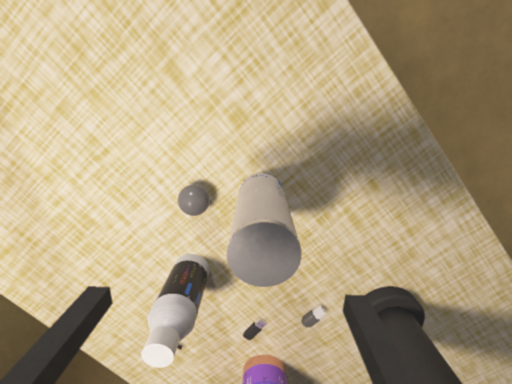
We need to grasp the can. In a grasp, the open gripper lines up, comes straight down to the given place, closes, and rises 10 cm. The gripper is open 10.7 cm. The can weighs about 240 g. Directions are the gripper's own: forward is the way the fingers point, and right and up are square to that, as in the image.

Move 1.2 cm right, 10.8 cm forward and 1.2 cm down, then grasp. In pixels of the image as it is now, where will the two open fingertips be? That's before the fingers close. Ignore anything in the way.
(194, 219) and (315, 224)

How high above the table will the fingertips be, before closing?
8.6 cm

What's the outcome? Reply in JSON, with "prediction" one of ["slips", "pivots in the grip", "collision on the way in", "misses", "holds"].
{"prediction": "holds"}

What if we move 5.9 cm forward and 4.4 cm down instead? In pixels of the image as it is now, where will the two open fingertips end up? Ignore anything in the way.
(164, 286) and (308, 291)

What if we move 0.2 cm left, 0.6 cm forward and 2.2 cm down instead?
(121, 321) and (329, 327)
